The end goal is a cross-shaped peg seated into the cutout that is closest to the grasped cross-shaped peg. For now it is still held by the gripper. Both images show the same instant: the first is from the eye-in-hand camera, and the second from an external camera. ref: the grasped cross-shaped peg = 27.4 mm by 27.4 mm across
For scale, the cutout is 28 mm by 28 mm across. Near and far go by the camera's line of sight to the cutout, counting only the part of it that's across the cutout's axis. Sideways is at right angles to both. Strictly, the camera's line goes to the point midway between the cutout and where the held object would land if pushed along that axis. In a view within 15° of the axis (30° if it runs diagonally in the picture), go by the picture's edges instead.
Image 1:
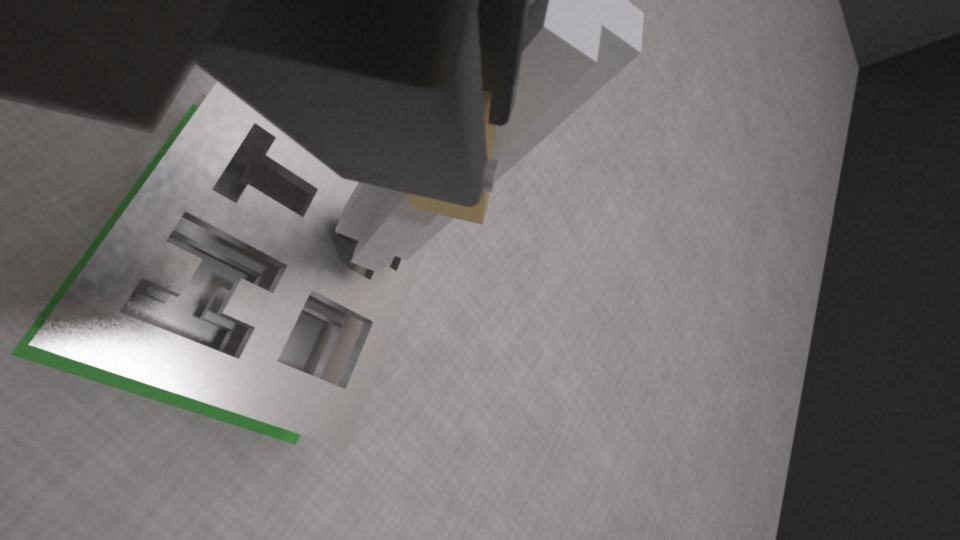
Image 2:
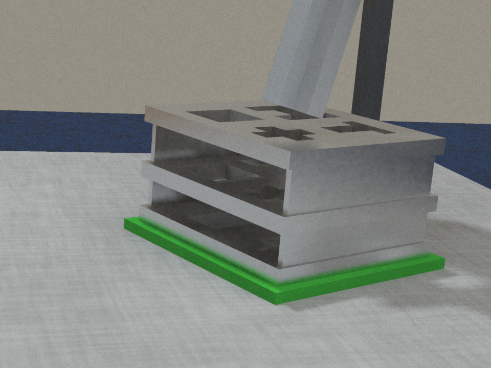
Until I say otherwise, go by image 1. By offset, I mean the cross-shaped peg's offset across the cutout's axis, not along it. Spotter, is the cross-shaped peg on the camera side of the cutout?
Yes

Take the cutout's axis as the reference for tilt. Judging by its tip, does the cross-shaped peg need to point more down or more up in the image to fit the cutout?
up

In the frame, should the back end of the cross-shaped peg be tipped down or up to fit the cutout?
down

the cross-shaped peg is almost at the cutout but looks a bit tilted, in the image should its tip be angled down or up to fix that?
its tip should be angled up.

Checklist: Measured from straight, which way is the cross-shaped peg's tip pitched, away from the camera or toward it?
The tip is pitched 7° away from the camera.

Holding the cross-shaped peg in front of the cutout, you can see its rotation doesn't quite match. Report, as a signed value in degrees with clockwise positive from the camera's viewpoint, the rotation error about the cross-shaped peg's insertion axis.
-4 degrees

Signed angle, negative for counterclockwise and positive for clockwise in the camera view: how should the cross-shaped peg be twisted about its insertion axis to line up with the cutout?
4°

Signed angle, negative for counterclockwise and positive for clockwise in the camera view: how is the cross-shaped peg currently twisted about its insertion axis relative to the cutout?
-4°

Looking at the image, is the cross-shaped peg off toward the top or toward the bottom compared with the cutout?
It's off toward the top of the image.
